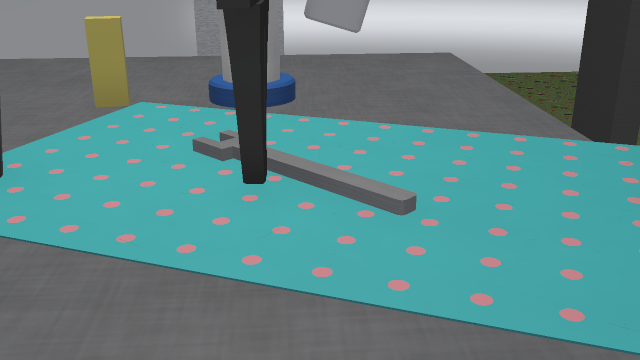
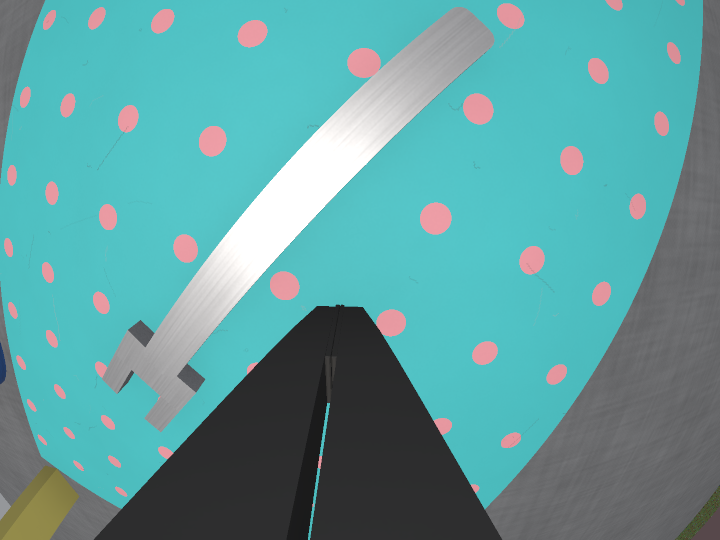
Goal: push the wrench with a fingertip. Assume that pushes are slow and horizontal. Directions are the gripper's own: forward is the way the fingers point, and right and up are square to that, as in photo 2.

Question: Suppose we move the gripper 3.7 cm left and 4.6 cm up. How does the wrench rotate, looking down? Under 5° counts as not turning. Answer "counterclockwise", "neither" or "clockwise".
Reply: counterclockwise

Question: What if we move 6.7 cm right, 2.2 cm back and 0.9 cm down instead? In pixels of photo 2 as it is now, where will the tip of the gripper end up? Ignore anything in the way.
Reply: [555, 378]
